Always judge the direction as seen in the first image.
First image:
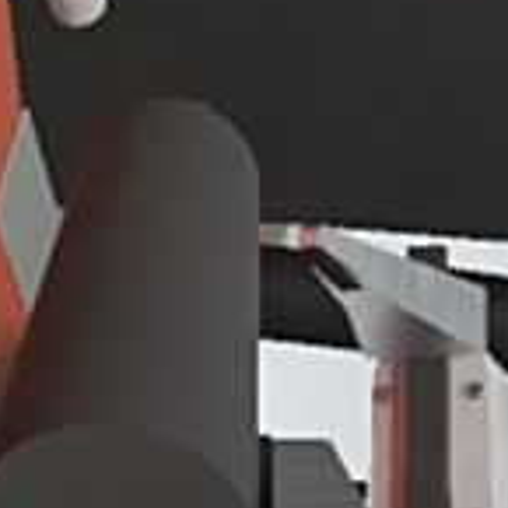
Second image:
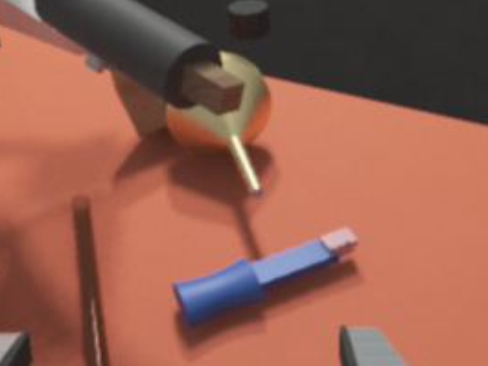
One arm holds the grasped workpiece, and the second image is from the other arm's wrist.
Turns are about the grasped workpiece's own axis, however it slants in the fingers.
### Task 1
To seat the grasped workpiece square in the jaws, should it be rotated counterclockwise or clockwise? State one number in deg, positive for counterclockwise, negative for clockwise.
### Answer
-11.8
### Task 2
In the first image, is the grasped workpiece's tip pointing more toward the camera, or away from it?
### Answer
Away
